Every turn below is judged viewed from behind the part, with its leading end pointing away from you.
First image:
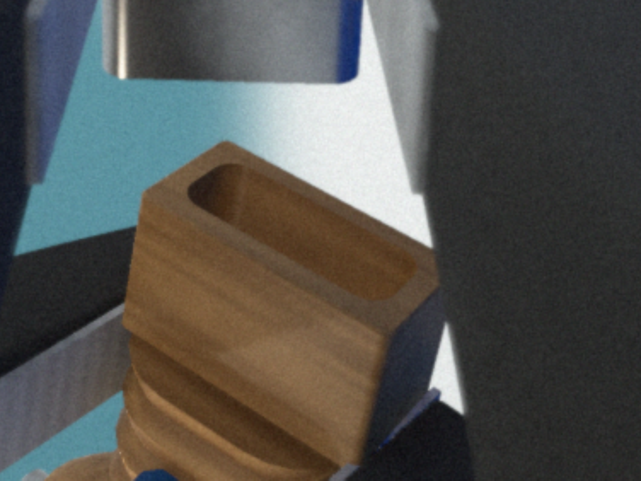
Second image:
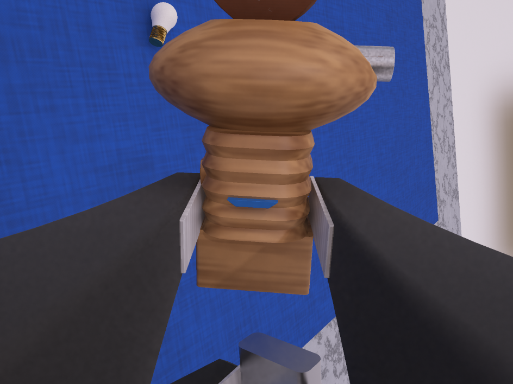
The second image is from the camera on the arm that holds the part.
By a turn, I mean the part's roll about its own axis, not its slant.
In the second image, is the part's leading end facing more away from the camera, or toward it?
away
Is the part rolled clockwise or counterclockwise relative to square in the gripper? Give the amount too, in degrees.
clockwise, 5°
